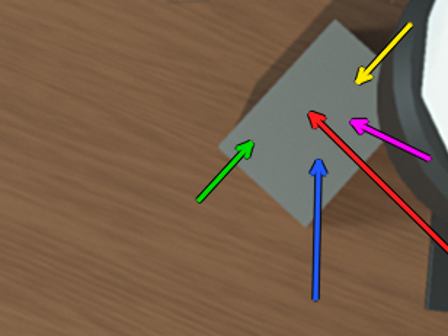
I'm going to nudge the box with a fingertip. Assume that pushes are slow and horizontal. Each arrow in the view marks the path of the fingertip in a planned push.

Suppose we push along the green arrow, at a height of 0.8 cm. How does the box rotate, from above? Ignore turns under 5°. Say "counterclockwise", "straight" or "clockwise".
clockwise
